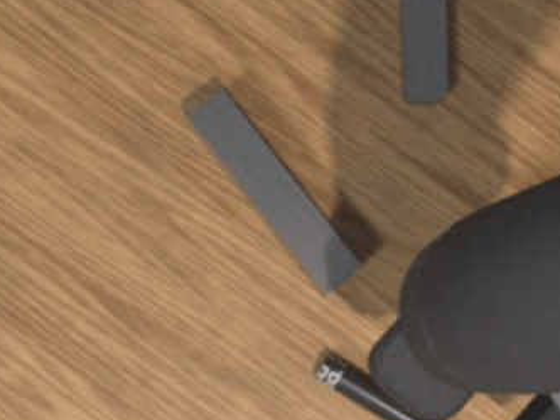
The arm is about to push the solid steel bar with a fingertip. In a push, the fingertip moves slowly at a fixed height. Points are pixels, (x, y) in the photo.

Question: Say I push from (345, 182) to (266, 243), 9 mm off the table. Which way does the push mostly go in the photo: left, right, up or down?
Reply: left

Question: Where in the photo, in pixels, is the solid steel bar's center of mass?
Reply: (273, 194)

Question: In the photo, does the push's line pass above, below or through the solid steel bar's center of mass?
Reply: Below it

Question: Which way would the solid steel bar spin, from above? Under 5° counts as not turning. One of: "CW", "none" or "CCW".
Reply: CW
